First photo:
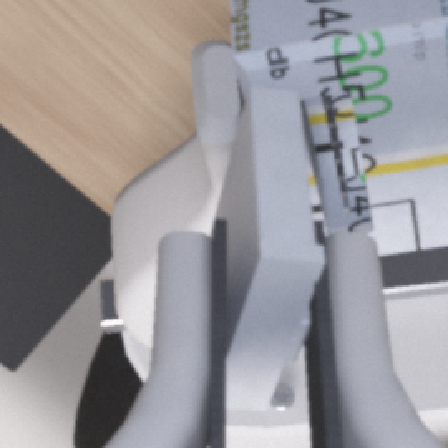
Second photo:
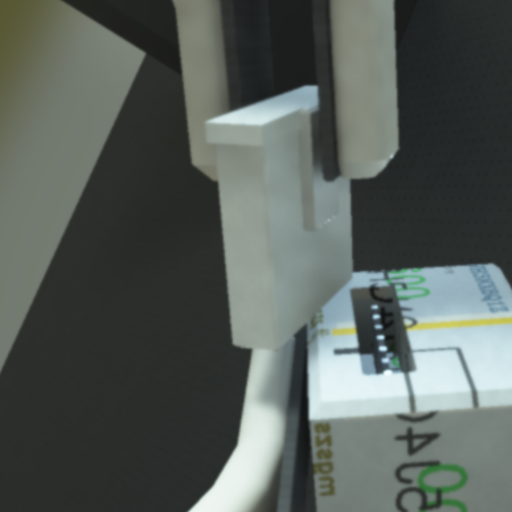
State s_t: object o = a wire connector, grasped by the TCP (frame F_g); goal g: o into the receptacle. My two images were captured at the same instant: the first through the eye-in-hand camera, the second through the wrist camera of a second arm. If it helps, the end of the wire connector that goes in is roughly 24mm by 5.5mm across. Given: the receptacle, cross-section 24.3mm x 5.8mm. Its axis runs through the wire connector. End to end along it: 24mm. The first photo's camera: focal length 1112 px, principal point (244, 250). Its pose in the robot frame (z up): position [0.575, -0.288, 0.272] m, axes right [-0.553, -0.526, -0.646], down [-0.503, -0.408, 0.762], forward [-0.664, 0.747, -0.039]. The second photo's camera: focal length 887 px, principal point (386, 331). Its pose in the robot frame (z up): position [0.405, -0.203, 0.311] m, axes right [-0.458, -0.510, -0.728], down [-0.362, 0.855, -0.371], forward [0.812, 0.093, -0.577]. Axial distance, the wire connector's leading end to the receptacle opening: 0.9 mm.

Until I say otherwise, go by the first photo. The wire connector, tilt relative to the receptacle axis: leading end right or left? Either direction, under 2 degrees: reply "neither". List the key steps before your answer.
Leading end at (251, 166)
20 mm back along its center line: (261, 307)
If it were straight, that would be at (258, 311)
The difference has a component of 3.3 px right
At about 9.84 px/mm, that's 3.3 / 9.84 = 0.3 mm
Its rear end leans asin(0.3 / 20) = 1° that way, so its leading end points left
Answer: neither
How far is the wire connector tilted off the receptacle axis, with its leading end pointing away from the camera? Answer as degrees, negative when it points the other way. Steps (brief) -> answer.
Leading end at (251, 166)
20 mm back along its center line: (261, 307)
If it were straight, that would be at (258, 311)
The difference has a component of 3.5 px toward the camera
At about 5.7 px/mm, that's 3.5 / 5.7 = 0.6 mm
Its rear end leans asin(0.6 / 20) = 2° that way, so its leading end points away from the camera
Answer: 2
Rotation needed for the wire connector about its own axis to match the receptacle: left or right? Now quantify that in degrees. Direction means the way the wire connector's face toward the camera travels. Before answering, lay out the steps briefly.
Across its leading end, its midline runs from (227, 163) to (275, 169)
Matched to the receptacle, that would run from (227, 170) to (275, 162)
So it's rolled about 23° right
Answer: 23 degrees left
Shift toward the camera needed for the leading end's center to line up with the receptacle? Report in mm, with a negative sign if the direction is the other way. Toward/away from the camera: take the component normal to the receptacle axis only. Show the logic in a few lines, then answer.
The first photo: leading end at (251, 166), receptacle at (338, 170)
The second photo: leading end at (298, 309), receptacle at (380, 325)
Let g be the gap along the axis, d the offset away from the first photo's camera, and s the offset to the right in the first photo
s ≈ -9.8 mm
In the first photo it looks -1.6 mm out along the axis: 0.74 g + 0.67 d + 0.03 s = -1.6
In the second photo it looks 2.2 mm out along the axis: 0.91 g - 0.42 d - 0.02 s = 2.2
Solving: g = 0.9 mm, d = -2.9 mm
Answer: -2.9
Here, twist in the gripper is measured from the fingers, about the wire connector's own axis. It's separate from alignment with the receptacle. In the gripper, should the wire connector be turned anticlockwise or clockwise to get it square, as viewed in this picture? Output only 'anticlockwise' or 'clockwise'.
anticlockwise
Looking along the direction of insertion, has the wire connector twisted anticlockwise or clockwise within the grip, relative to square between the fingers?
clockwise
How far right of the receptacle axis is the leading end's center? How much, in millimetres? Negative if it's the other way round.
-9.8
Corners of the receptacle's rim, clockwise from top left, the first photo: (296, 100), (350, 91), (375, 232), (328, 239)
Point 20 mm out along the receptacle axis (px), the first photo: (354, 313)
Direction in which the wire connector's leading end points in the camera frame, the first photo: [-0.04, -0.76, 0.64]
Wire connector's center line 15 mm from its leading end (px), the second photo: (291, 185)
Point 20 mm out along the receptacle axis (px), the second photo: (373, 155)
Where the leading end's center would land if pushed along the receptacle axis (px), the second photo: (298, 316)
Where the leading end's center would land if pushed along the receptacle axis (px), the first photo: (251, 160)
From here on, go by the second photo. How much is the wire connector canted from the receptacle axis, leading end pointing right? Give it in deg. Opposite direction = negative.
-1
